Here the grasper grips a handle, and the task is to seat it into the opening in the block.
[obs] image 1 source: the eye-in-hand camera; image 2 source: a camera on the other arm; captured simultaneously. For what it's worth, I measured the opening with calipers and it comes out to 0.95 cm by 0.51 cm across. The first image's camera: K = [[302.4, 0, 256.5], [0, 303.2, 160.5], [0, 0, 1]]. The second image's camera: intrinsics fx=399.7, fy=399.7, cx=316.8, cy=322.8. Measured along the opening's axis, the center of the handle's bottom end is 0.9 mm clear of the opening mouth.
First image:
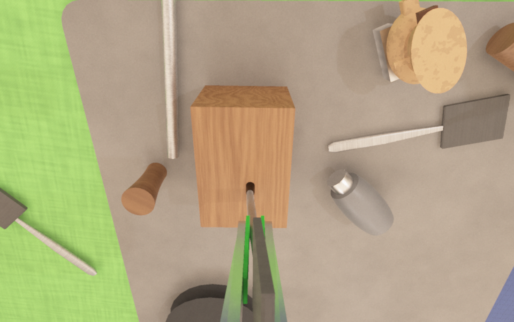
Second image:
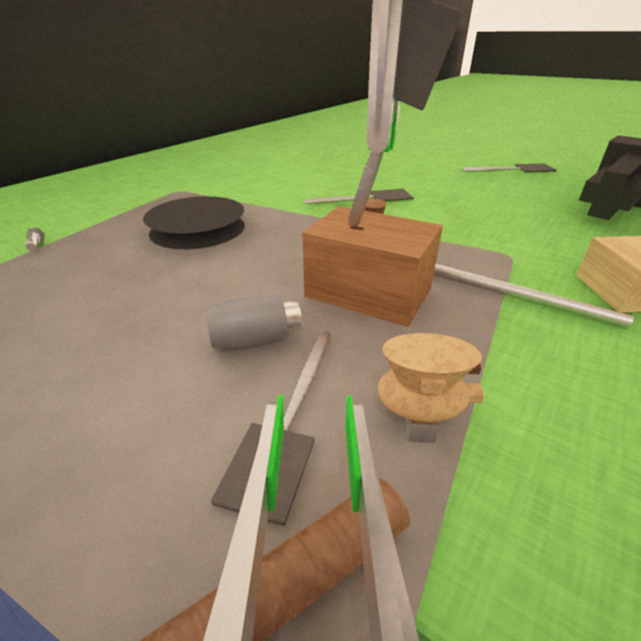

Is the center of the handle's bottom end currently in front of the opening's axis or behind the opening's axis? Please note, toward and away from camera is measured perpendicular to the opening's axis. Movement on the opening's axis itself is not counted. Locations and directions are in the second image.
Behind
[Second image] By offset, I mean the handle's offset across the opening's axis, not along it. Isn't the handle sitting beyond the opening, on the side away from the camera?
Yes
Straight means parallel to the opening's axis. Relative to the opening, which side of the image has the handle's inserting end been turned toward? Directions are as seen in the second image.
Left
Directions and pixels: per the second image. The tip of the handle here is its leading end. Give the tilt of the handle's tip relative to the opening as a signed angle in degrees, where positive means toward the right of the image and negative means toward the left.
-14°
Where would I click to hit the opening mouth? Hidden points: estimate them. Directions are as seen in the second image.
(357, 228)
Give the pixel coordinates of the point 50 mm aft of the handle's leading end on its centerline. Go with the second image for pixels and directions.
(378, 148)
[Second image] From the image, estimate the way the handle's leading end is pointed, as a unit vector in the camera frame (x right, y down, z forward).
[-0.23, 0.66, 0.72]
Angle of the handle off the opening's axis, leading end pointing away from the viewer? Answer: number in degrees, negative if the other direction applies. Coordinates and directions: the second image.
9
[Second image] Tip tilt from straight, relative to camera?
9° away from the camera.
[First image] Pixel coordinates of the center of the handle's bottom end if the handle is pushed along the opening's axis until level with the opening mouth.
(249, 194)
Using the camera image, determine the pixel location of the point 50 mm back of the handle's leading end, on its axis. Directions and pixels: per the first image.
(253, 230)
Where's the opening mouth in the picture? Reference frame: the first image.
(250, 189)
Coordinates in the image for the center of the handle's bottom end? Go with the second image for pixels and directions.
(352, 225)
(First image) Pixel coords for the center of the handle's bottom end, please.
(249, 195)
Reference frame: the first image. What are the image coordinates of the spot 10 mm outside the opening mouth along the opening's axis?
(249, 199)
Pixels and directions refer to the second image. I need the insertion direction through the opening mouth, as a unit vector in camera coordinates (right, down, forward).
[0.01, 0.80, 0.60]
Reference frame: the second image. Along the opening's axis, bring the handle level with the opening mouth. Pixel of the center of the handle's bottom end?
(352, 226)
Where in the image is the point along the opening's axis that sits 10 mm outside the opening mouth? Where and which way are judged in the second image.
(357, 212)
